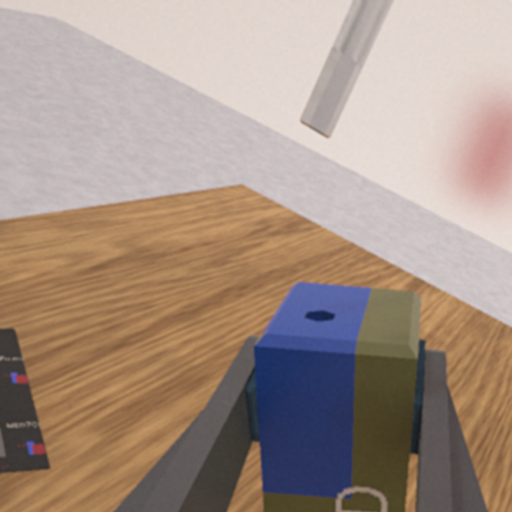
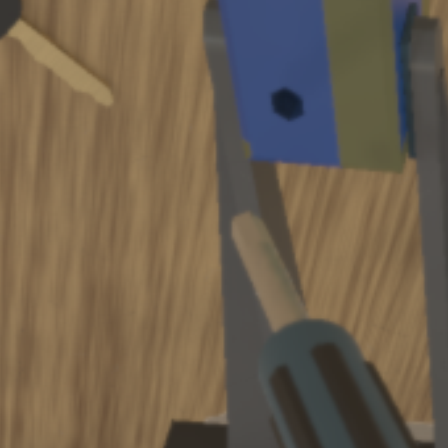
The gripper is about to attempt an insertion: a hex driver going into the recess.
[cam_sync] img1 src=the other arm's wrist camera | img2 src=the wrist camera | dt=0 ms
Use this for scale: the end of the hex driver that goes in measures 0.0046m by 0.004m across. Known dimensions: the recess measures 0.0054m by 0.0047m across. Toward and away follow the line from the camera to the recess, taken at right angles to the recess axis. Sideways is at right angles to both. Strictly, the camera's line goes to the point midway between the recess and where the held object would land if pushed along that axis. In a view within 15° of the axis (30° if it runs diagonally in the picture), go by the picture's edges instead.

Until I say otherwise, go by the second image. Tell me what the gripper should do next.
Swing the hex driver's tail end 18 deg left and 20 deg away from the camera, pivoting on its leading end. Turn it 15 deg counterclockwise, as seen from its tail end. Shift the hex driver 0.8 mm left and 2.4 mm towards the camera. Then push it straight in.
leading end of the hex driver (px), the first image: (314, 130)
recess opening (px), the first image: (320, 315)
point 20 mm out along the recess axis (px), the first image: (319, 187)
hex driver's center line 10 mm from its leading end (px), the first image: (347, 58)
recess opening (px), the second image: (287, 104)
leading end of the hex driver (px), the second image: (246, 226)
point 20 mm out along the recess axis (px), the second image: (258, 178)
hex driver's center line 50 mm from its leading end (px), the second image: (333, 416)
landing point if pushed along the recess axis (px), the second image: (287, 120)
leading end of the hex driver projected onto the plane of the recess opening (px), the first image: (315, 321)
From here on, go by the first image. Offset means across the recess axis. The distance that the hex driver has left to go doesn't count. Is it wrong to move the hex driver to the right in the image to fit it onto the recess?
No
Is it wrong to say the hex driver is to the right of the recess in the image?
Yes
